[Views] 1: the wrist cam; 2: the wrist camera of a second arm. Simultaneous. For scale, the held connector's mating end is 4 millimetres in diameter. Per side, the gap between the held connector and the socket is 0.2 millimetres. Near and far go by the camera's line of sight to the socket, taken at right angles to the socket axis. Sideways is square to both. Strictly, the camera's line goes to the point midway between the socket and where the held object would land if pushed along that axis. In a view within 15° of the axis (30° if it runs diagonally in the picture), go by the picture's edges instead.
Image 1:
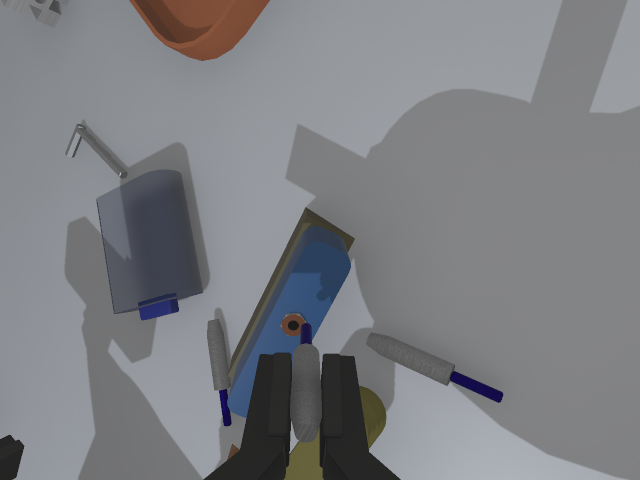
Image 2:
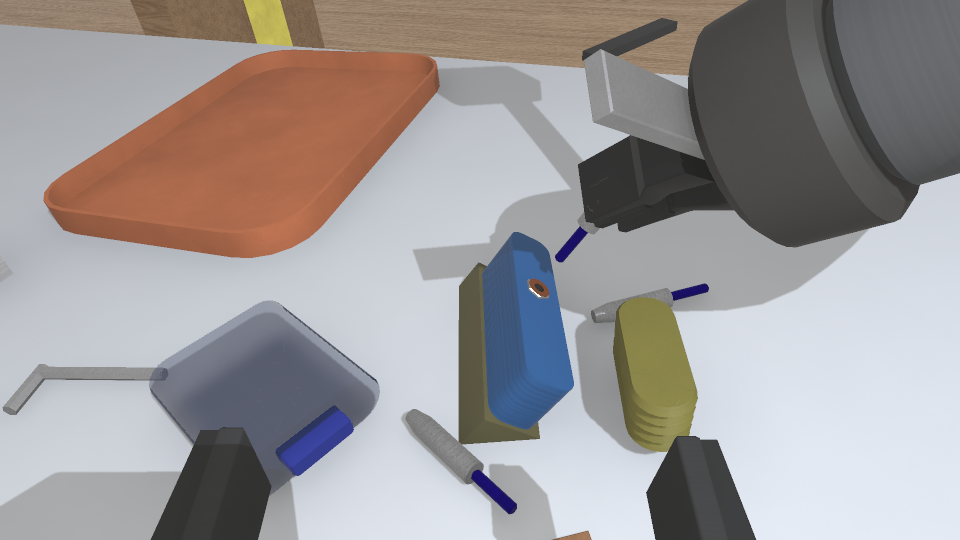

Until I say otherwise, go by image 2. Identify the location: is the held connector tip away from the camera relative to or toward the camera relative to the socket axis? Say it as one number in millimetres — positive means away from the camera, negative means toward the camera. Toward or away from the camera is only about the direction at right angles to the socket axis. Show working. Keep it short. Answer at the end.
Image 2: tip at [558, 259], socket at [539, 287]
Image 1: tip at [306, 327], socket at [293, 325]
Let g be the gap along the axis, d the offset away from image 2's camera, and s the offset to the right in image 2
s ≈ -1.4 mm
In image 2 it looks 12.8 mm out along the axis: 0.87 g + 0.5 d = 12.8
In image 1 it looks 0.5 mm out along the axis: 0.47 g - 0.54 d + 0.7 s = 0.5
Solving: g = 10.9 mm, d = 6.7 mm
Answer: 6.7
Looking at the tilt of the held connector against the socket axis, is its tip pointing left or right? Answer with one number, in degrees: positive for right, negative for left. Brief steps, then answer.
Tip at [558, 259]
10 mm back along its center line: [573, 241]
If it were straight, that would be at [573, 241]
The difference has a component of 0.0 px left
At about 2.7 px/mm, that's 0.0 / 2.7 = 0.0 mm
Its back end leans asin(0.0 / 10) = 0° that way
Answer: 0
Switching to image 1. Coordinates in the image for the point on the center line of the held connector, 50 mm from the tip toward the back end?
[306, 428]
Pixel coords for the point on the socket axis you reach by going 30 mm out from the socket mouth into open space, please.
[290, 371]
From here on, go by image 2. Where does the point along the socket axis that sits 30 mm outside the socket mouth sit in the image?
[586, 232]
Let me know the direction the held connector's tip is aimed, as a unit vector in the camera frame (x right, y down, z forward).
[-0.51, 0.67, 0.54]
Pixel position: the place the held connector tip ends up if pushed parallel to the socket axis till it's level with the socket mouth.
[542, 278]
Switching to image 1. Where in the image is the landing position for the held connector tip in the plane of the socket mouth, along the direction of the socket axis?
[306, 313]
